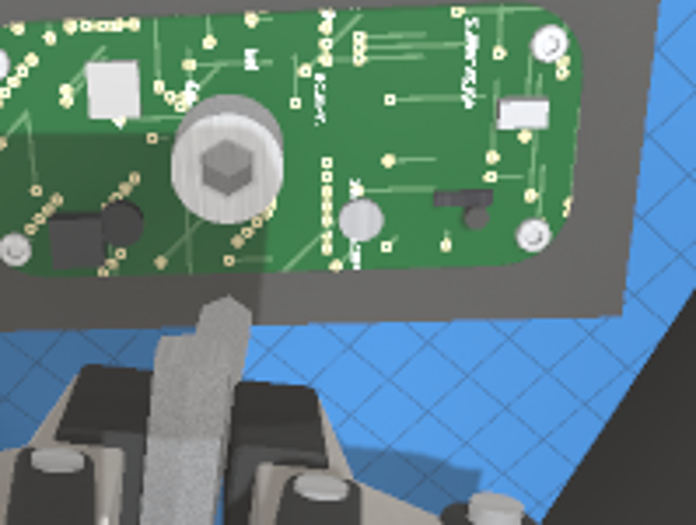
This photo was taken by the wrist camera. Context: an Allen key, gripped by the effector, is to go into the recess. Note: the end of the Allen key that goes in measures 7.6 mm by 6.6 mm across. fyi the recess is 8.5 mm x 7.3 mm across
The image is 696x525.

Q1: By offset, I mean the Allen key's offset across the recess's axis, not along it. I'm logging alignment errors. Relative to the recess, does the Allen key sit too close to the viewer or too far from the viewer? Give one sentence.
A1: It sits too far from the viewer.
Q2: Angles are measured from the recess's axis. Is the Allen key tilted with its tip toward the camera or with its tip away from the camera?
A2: It's tilted 3° with its tip away from the camera.
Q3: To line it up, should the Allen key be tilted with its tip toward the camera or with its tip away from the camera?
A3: Tilt it 3° with its tip toward the camera.
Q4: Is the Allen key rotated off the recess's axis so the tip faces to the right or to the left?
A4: Right
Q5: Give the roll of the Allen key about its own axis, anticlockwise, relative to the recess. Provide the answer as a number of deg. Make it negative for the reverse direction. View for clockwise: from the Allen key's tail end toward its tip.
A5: -8
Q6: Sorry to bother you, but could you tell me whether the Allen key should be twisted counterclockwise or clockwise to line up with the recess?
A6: Counterclockwise
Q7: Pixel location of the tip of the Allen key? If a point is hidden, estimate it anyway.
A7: [226, 321]
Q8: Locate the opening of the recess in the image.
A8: [227, 169]
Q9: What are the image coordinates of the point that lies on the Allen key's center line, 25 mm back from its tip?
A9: [207, 400]
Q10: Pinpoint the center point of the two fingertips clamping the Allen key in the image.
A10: [193, 431]
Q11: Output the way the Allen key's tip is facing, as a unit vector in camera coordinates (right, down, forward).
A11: [0.11, -0.44, 0.89]
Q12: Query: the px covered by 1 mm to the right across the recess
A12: 6.8
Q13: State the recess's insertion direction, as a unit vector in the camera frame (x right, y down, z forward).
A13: [0.05, -0.50, 0.87]
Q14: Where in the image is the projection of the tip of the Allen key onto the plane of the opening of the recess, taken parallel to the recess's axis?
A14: [231, 246]
